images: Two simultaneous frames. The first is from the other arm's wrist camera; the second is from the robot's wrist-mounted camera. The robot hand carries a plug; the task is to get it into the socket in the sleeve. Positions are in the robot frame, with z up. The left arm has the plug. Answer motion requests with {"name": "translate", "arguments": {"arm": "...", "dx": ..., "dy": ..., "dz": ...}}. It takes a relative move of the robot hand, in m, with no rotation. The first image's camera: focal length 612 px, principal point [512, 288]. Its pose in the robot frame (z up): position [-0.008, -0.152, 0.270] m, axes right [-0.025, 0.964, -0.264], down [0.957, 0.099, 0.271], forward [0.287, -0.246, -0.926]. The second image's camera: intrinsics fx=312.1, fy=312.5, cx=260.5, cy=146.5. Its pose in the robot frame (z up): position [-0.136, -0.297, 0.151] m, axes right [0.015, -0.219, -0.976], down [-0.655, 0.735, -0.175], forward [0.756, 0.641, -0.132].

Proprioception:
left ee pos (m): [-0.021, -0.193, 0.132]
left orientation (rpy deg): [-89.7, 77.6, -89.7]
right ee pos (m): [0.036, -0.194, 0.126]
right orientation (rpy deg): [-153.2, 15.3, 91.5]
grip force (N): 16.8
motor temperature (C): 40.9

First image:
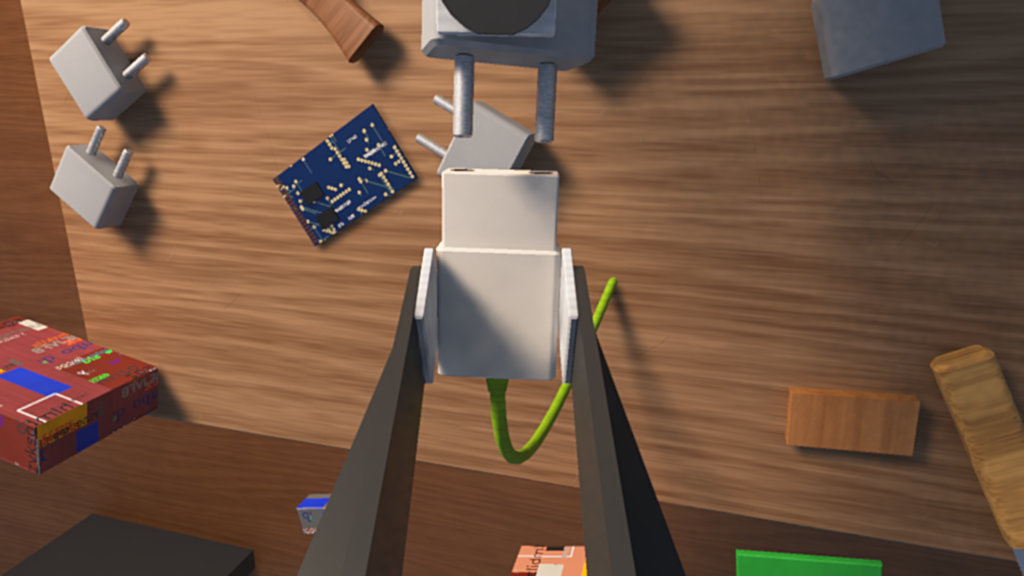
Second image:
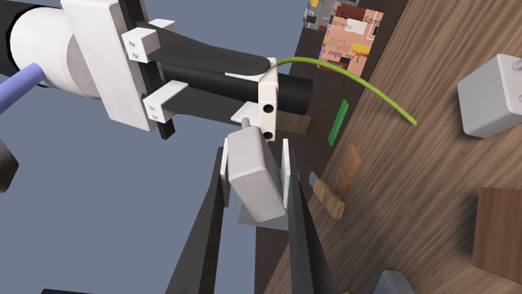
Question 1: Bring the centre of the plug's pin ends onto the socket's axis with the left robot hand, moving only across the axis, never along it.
{"name": "translate", "arguments": {"arm": "left", "dx": 0.000, "dy": -0.003, "dz": -0.009}}
